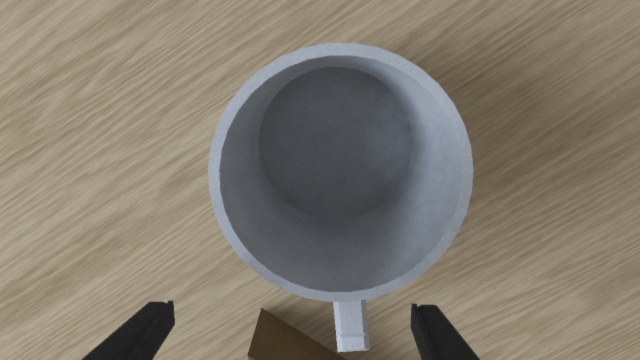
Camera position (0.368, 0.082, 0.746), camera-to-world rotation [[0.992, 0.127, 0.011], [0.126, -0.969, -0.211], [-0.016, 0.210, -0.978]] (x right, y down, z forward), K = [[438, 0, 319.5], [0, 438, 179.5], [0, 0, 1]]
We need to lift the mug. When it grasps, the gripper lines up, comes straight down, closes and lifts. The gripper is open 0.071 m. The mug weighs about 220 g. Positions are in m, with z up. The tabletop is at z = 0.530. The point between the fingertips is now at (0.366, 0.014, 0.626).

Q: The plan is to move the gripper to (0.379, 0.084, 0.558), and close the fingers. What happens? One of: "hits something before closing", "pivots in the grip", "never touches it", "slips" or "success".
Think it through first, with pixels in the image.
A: Open fingertips: (269, 84) and (438, 85)
Their height above the table: 0.028 m
Way in: a finger hits the mug at (244, 96).
Answer: hits something before closing

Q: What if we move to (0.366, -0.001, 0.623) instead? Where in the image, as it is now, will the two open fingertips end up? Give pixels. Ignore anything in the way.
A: (174, 352) and (400, 355)

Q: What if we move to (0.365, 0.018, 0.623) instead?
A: (173, 294) and (405, 297)
